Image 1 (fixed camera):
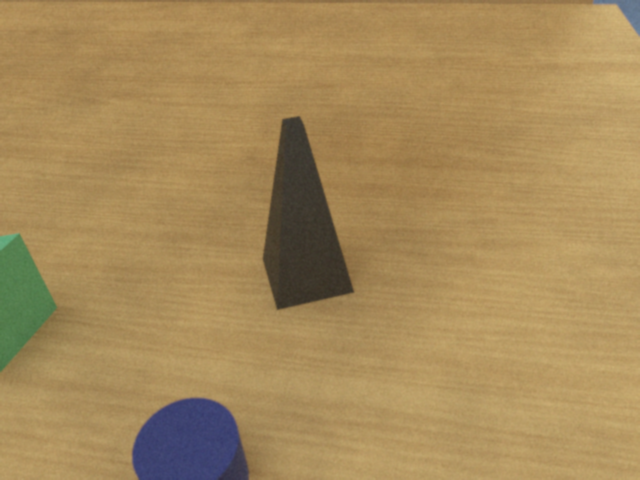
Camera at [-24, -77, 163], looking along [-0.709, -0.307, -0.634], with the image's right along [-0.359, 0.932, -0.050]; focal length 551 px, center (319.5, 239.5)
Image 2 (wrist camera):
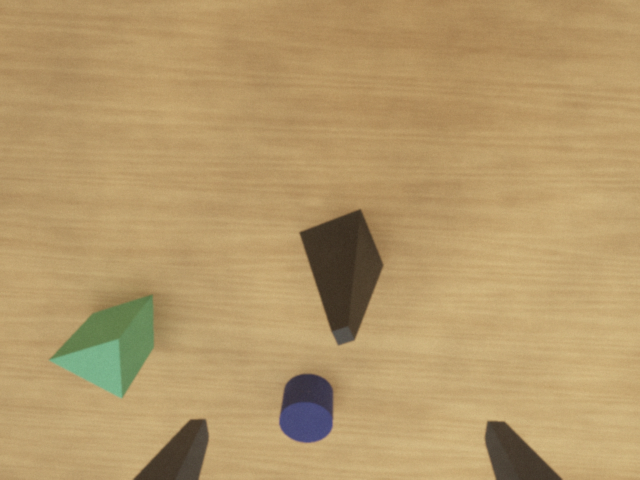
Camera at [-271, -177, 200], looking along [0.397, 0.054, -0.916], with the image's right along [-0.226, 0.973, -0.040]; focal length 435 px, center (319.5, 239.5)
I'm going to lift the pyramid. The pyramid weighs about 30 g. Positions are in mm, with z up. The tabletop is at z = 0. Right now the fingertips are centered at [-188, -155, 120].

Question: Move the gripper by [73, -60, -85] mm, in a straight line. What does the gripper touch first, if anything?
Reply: The triangular block

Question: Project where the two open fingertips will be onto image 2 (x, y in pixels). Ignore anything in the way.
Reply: [117, 373] and [256, 373]

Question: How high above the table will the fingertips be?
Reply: 35 mm
